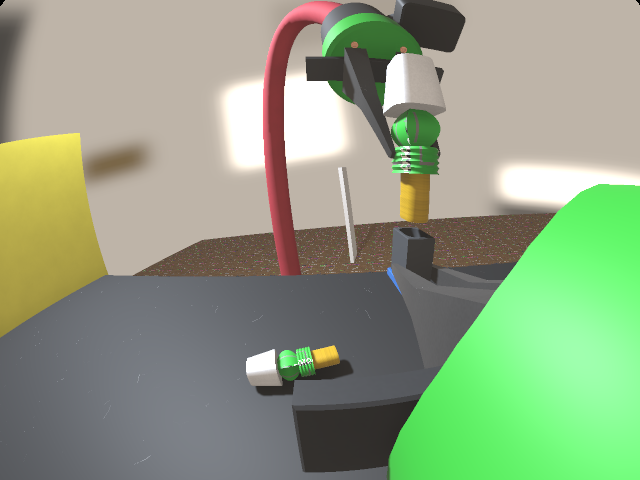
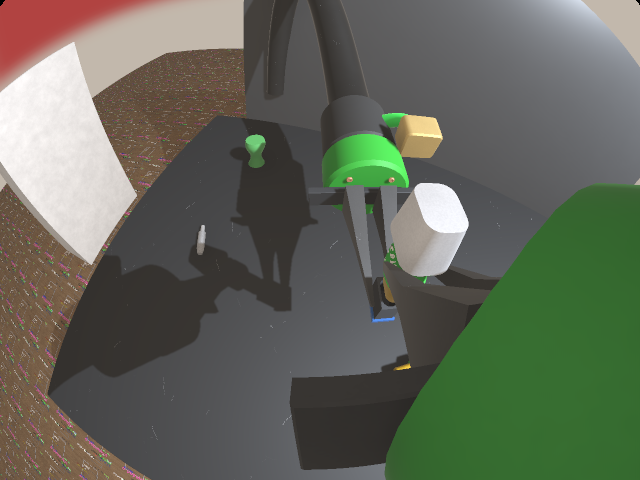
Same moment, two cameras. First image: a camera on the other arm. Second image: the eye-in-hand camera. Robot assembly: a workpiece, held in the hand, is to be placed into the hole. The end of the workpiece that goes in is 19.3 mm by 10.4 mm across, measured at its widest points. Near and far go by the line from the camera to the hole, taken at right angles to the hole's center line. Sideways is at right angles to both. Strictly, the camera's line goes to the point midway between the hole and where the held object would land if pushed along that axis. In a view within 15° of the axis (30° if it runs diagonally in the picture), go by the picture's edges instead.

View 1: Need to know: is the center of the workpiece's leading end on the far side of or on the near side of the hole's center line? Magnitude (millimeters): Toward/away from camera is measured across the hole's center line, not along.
0 mm
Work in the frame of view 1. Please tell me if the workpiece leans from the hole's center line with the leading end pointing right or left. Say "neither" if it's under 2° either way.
neither
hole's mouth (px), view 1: (412, 232)
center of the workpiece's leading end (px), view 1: (413, 219)
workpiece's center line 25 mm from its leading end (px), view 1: (414, 165)
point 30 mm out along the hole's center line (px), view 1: (415, 168)
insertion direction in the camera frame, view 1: [0.03, 0.96, 0.29]
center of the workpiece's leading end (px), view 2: (391, 288)
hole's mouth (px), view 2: (389, 292)
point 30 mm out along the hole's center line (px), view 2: (402, 270)
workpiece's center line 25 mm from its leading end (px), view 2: (403, 269)
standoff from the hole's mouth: 6 mm
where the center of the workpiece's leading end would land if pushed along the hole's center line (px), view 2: (389, 292)
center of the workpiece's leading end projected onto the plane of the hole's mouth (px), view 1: (412, 232)
